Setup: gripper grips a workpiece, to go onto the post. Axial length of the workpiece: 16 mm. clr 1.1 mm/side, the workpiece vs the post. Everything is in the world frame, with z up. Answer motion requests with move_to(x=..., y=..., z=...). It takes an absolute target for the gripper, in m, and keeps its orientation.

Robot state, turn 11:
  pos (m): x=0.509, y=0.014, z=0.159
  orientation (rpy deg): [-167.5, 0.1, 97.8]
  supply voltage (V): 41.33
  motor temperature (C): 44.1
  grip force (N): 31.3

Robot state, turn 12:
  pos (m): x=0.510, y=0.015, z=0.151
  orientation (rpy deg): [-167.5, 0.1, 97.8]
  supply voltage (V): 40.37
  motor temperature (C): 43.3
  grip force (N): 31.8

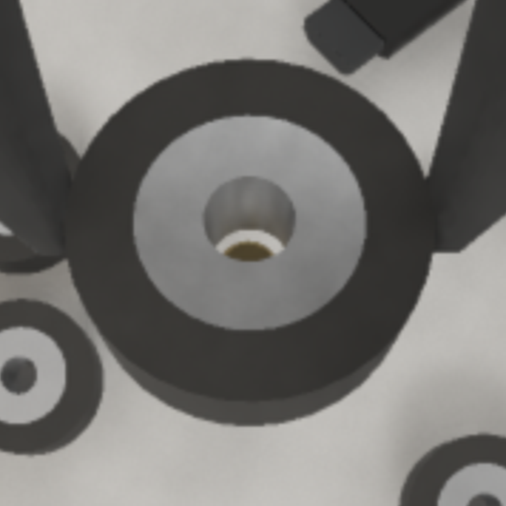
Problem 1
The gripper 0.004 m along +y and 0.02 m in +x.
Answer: move_to(x=0.530, y=0.019, z=0.151)
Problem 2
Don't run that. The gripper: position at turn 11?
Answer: x=0.509, y=0.014, z=0.159
